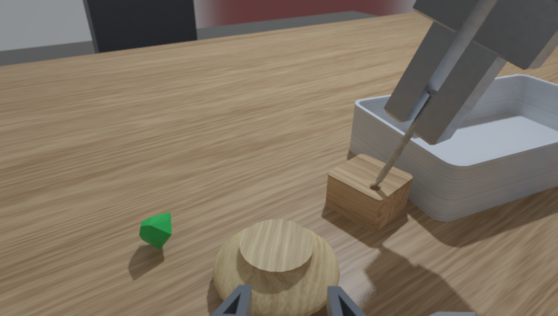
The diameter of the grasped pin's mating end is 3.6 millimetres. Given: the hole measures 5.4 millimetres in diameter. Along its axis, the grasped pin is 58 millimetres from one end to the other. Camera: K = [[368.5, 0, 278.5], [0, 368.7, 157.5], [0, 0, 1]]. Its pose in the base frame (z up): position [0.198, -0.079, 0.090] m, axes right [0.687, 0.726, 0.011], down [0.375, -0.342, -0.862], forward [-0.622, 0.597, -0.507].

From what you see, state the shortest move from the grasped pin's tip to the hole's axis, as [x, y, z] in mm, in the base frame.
[0.2, 0.0, 0.0]

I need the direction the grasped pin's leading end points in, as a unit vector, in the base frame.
[-0.29, -0.16, -0.94]

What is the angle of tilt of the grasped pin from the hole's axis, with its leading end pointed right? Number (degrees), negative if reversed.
-19

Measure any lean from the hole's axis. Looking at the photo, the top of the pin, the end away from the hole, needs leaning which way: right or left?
left

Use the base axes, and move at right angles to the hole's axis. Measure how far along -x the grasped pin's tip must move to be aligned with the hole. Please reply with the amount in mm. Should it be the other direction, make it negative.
0
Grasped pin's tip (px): [375, 186]
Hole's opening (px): [375, 187]
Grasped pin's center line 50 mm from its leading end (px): [426, 107]
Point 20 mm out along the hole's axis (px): [381, 154]
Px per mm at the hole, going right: 1.9
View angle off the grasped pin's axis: 59 deg
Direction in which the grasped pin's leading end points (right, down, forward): [-0.32, 0.76, 0.56]

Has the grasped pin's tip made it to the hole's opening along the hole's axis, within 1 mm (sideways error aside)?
Yes
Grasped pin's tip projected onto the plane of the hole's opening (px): [374, 186]
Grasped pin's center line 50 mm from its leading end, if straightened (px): [390, 97]
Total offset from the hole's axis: 0 mm
